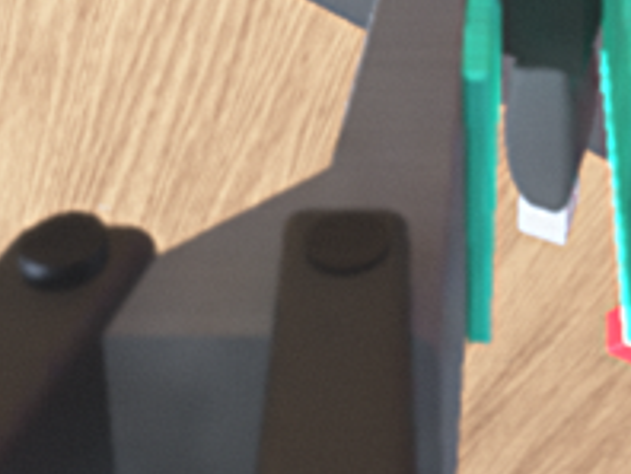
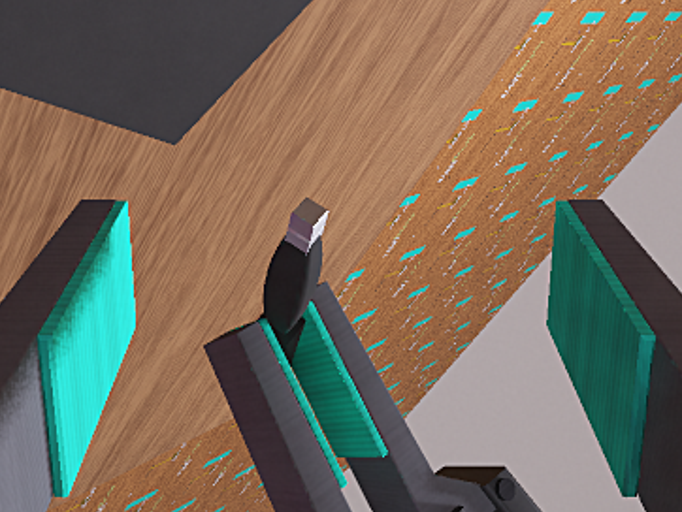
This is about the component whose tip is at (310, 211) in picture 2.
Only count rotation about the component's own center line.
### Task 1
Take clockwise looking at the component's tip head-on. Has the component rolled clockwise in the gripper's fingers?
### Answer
No
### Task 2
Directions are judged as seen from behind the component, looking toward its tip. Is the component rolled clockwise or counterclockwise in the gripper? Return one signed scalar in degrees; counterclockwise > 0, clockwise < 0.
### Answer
-19
